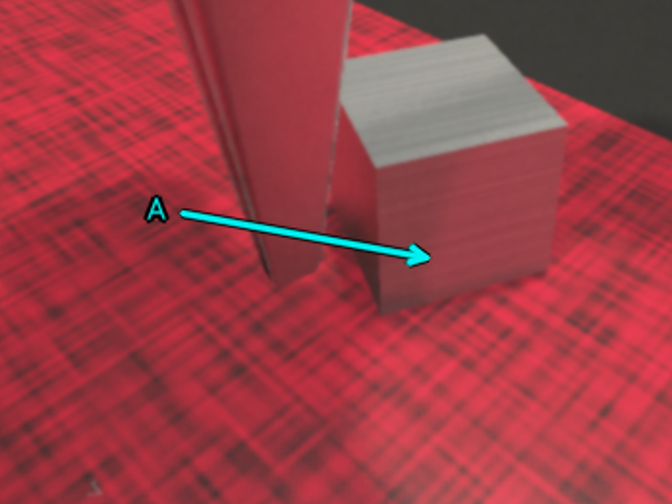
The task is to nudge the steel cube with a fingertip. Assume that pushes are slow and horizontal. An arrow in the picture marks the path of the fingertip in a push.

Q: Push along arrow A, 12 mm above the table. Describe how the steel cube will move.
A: It slides, and turns counterclockwise by about 35° (seen from above).
